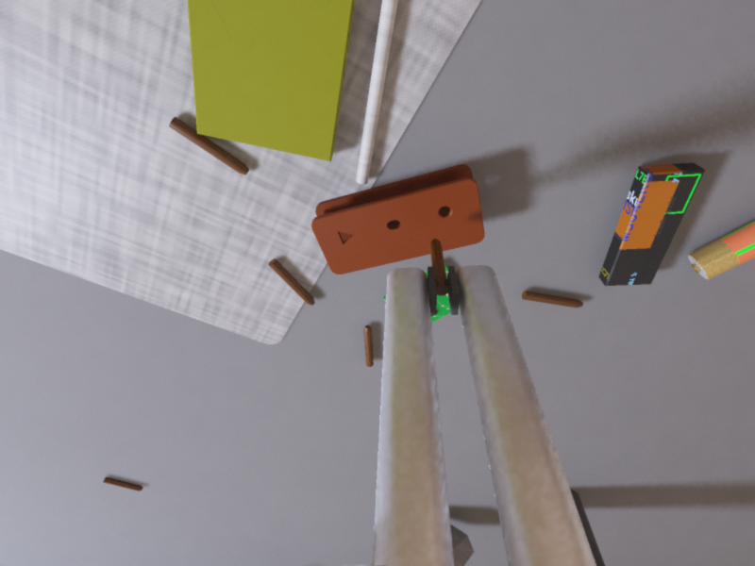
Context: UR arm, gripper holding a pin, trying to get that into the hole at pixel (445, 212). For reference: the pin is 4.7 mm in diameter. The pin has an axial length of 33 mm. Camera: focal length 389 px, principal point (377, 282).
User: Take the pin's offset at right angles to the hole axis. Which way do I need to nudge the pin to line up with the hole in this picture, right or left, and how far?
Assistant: Right, 6.5 mm

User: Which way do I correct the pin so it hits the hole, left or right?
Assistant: right

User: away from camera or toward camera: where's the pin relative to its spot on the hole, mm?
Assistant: away from camera, 5.9 mm

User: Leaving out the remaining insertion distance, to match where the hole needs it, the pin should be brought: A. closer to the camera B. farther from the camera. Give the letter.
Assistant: A

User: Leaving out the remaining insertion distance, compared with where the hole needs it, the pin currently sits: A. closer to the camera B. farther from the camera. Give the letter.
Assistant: B

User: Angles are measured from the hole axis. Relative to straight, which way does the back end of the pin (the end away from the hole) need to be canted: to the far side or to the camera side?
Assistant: Far side

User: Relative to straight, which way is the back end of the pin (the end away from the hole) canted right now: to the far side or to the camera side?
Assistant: Camera side
